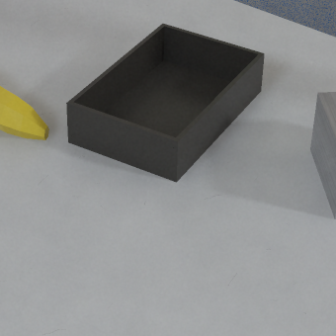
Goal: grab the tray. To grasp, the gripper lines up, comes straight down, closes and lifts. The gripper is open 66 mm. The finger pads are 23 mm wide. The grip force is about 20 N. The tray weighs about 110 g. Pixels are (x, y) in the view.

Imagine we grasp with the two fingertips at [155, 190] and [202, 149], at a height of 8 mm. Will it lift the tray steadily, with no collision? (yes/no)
no
